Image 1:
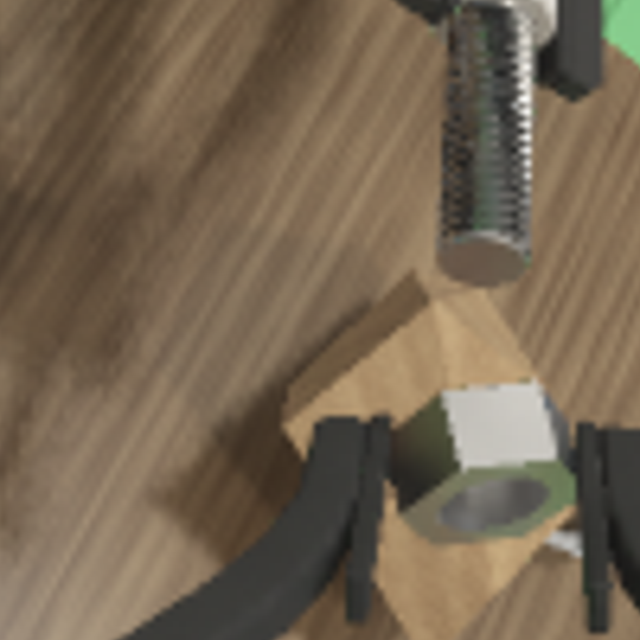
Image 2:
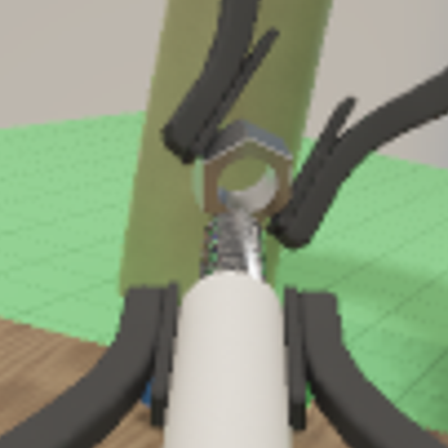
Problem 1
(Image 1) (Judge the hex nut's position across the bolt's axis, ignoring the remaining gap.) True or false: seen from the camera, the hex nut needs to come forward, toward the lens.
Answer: False
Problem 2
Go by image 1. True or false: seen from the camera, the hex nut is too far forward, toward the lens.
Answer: True
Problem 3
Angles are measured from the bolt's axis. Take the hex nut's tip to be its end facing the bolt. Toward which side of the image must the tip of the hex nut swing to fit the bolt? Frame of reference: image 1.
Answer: Right
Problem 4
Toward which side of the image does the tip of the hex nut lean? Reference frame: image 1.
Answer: Left
